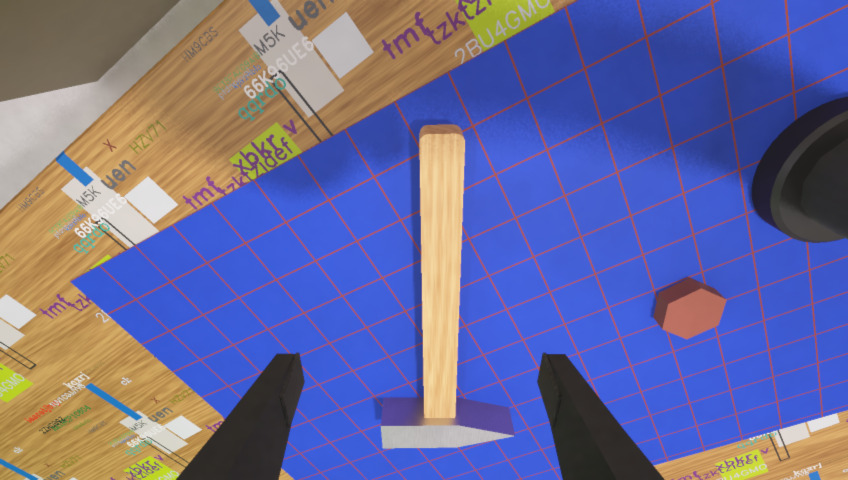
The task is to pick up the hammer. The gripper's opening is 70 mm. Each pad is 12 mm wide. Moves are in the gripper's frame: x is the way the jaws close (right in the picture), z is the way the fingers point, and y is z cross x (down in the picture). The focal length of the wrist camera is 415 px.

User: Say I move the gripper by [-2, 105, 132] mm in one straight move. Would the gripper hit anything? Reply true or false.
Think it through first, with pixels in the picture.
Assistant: Path of the gripper's tip: [421, 367] to [419, 334]
Height above the table: 164 mm to 31 mm
Nothing is in the way.
Answer: false
